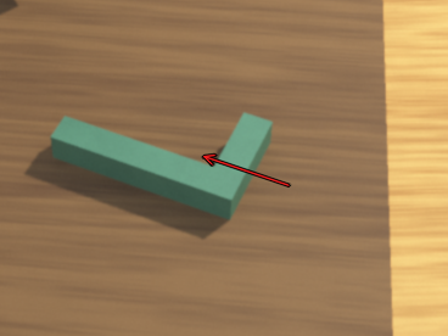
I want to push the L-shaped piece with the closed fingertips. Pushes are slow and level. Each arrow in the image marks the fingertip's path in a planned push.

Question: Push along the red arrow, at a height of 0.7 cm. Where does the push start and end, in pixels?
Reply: From (288, 185) to (204, 156)

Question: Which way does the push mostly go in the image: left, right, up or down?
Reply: left

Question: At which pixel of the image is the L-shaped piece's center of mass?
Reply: (173, 163)

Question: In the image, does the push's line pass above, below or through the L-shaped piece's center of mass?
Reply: Above it

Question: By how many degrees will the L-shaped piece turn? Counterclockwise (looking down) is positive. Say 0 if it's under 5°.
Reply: 10
